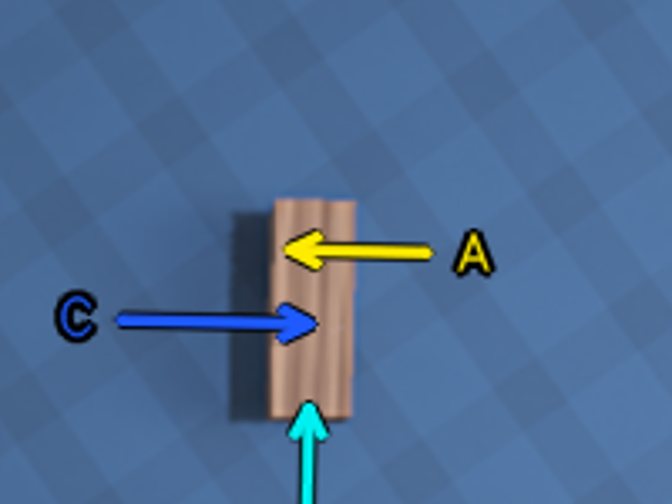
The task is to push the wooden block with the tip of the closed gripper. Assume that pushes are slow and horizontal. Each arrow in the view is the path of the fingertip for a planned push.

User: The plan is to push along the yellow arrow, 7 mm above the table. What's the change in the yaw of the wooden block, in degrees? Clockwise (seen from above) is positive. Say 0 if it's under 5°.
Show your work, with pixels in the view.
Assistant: The push goes from (426, 252) to (290, 249).
In the view, it goes mostly left.
The center of mass is at (309, 314).
The push's line passes above the center of mass.
Pushing left, above the center of mass, turns it counterclockwise.
Answer: -40
